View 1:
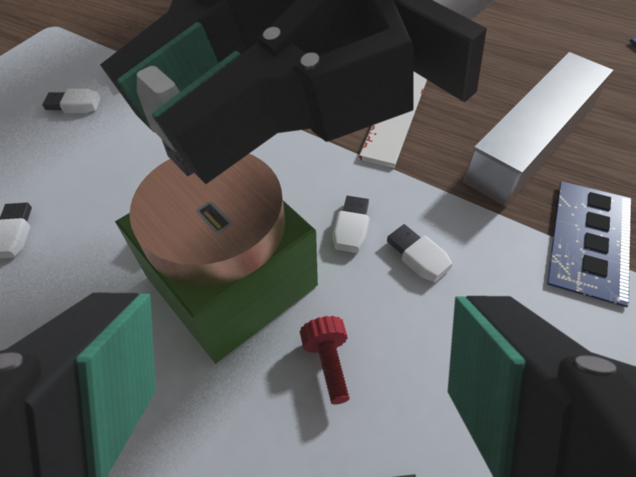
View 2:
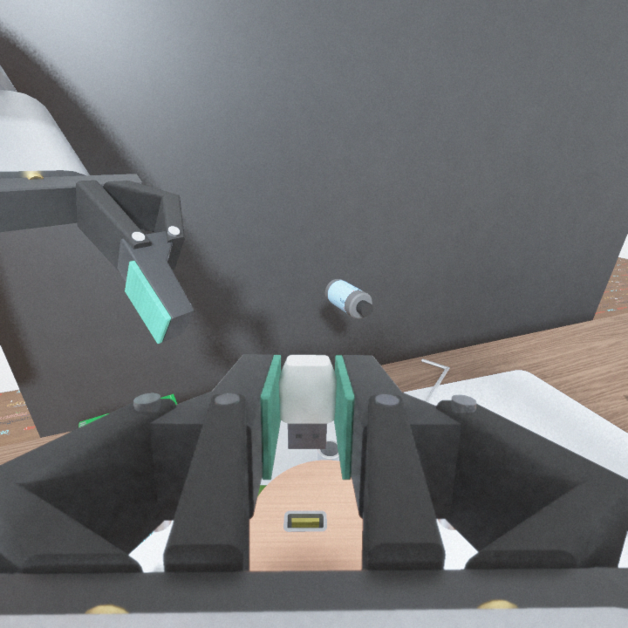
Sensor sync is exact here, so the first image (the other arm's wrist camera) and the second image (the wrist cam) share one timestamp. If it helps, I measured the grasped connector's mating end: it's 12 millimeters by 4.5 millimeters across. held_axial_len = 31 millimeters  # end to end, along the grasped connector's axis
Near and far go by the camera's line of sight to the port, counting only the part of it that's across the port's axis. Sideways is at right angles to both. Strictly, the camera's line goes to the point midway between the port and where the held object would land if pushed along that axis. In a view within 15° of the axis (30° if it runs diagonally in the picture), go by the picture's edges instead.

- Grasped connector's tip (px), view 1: (183, 163)
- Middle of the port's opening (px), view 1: (213, 217)
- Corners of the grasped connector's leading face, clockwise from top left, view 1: (167, 156), (179, 149), (200, 170), (187, 177)
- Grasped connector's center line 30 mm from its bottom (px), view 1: (156, 83)
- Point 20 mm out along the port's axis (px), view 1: (202, 180)
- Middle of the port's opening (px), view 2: (305, 520)
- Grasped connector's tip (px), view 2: (307, 444)
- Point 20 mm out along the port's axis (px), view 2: (305, 480)
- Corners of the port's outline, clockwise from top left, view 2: (287, 514), (323, 513), (323, 528), (286, 528)
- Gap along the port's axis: 30.9 mm
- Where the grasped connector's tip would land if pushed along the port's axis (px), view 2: (306, 509)
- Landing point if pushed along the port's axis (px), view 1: (203, 222)
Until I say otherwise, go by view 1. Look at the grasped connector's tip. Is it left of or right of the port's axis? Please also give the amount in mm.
Left, 4.1 mm
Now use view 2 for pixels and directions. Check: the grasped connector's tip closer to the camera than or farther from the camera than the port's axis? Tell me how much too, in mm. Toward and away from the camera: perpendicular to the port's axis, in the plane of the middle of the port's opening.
Farther, 4.3 mm
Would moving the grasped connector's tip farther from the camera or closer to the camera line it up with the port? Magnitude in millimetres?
Closer, 4.3 mm
